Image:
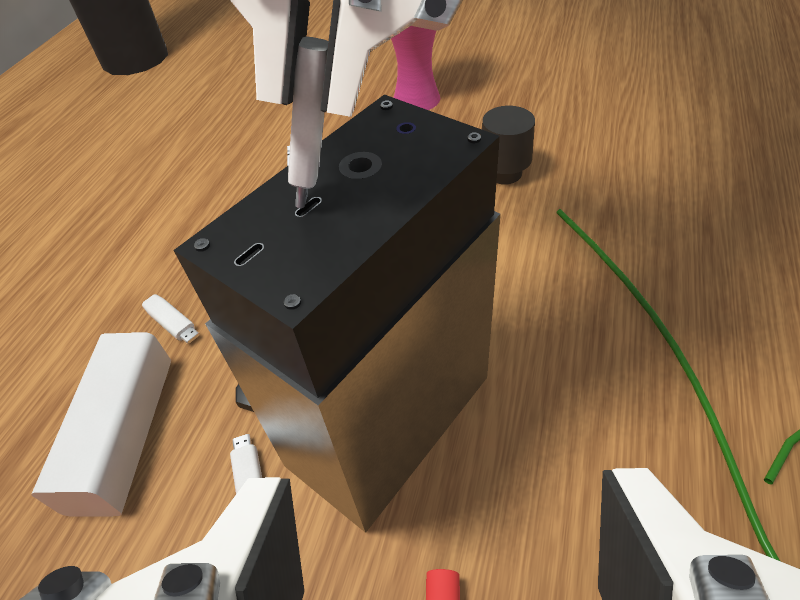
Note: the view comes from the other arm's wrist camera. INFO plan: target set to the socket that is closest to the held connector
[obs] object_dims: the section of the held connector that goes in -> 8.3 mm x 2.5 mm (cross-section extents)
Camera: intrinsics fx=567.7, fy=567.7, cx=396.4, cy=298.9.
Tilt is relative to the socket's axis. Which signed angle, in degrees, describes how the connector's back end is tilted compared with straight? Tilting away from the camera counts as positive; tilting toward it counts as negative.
+8°
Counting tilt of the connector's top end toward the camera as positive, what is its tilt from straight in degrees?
-8°
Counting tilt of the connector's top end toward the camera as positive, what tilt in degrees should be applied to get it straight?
8°
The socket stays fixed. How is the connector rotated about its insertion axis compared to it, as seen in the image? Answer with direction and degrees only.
counterclockwise 37 degrees
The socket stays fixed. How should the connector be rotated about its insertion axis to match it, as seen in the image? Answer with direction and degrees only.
clockwise 37 degrees
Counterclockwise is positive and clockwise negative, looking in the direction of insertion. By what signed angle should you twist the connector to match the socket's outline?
-37°
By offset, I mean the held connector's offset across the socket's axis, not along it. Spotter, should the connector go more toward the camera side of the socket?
Yes
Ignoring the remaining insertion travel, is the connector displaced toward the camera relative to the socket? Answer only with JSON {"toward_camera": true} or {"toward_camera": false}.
{"toward_camera": false}
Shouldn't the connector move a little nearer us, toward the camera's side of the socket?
Yes
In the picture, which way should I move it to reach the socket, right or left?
right
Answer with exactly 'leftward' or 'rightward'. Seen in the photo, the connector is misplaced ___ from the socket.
leftward
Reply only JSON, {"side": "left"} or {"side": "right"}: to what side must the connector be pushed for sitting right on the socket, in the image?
{"side": "right"}
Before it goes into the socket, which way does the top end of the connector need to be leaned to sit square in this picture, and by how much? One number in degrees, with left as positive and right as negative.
17°
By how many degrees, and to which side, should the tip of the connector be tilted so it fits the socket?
17° to the right
